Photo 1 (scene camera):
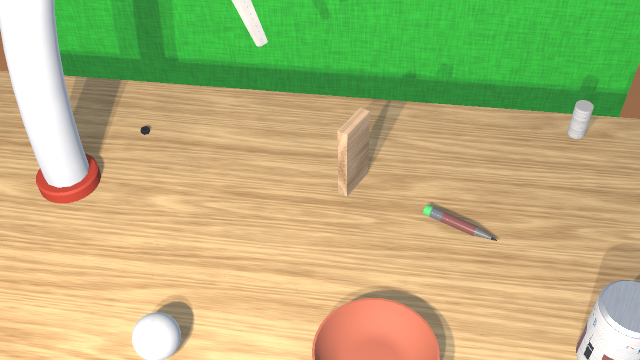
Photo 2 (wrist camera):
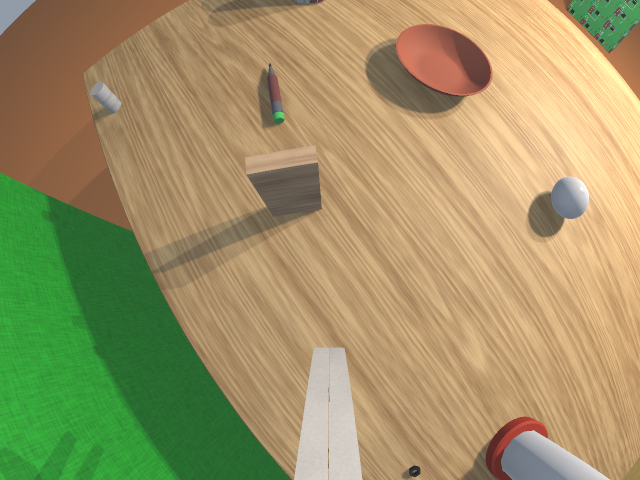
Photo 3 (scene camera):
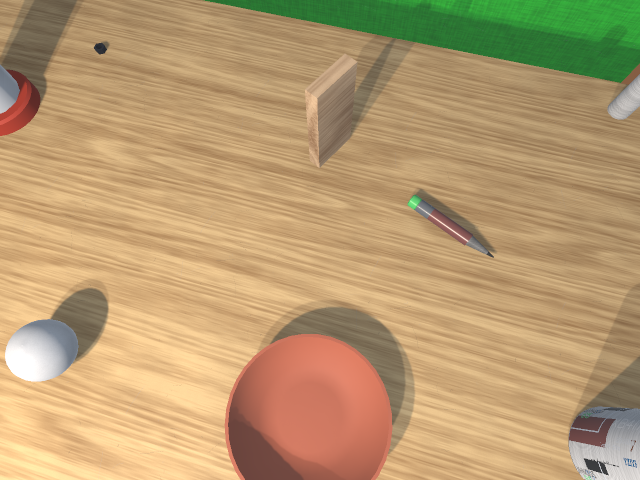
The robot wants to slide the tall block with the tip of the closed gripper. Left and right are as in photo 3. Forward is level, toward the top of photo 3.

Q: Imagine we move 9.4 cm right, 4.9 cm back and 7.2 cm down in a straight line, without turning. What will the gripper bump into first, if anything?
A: Nothing
